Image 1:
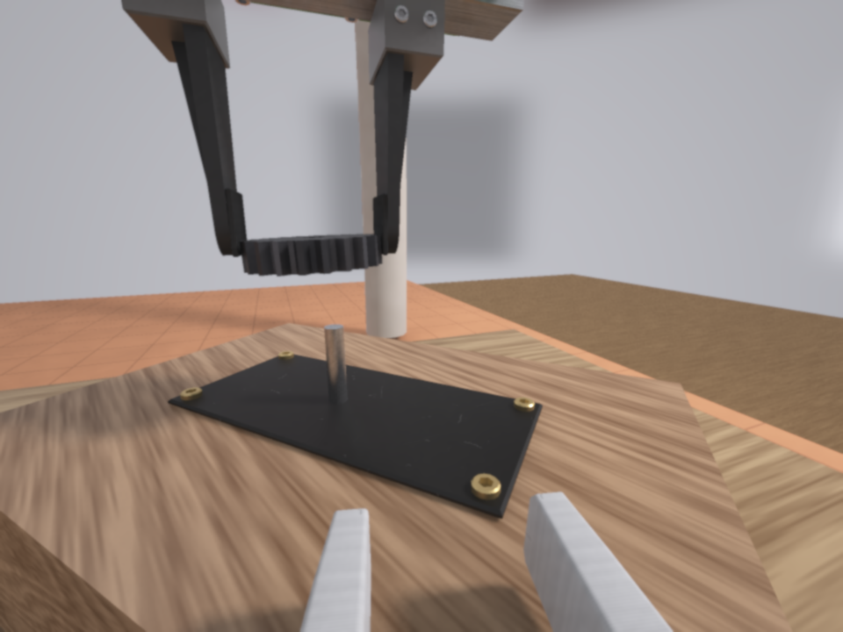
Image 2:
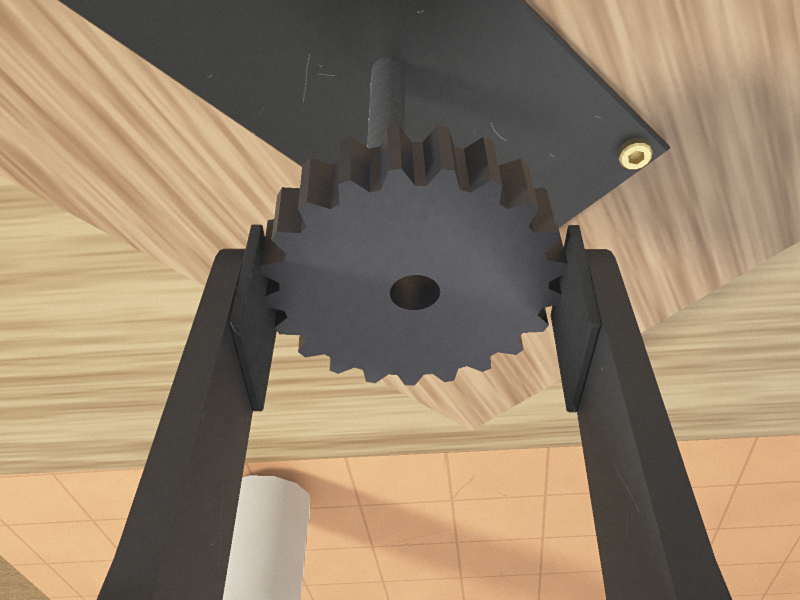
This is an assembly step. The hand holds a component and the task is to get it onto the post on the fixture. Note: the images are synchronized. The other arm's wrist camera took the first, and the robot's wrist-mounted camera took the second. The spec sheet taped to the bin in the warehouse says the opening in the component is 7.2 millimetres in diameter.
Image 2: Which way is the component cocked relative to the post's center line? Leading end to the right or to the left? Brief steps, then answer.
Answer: Leading end at (412, 248)
10 mm back along its center line: (415, 296)
If it were straight, that would be at (412, 296)
The difference has a component of 2.5 px to the right
At about 7.08 px/mm, that's 2.5 / 7.08 = 0.4 mm
Its back end leans asin(0.4 / 10) = 2° that way, so its leading end points to the left
=> Left
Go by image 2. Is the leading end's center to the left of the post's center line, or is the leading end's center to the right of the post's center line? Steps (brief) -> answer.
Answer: Leading end at (412, 248), post at (385, 157)
Gap along the axis ≈ 20.5 mm
Pushed straight on, it lands at (411, 166)
Its miss has a component of 25.3 px to the right
Scale that way ≈ 5.94 px/mm
Offset = 25.3 / 5.94 = 4.3 mm
=> Right
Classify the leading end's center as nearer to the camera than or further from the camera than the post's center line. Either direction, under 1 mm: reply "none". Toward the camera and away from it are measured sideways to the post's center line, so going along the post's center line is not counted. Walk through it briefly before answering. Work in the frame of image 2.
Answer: Image 2: leading end at (412, 248), post at (385, 157)
Image 1: leading end at (316, 266), post at (333, 326)
Let g be the gap along the axis, d the offset away from image 2's camera, and s the offset to the right in image 2
s ≈ 4.3 mm
In image 2 it looks 13.3 mm out along the axis: 0.58 g + 0.81 d - 0.02 s = 13.3
In image 1 it looks 20.2 mm out along the axis: 0.96 g + 0.26 d - 0.01 s = 20.2
Solving: g = 20.6 mm, d = 1.8 mm
=> Further
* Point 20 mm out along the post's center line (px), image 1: (330, 267)
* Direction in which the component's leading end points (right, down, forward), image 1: [0.04, 0.97, 0.25]
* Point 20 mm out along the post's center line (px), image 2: (383, 237)
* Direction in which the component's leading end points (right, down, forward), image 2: [-0.04, -0.73, 0.69]
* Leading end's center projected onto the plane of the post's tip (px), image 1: (320, 326)
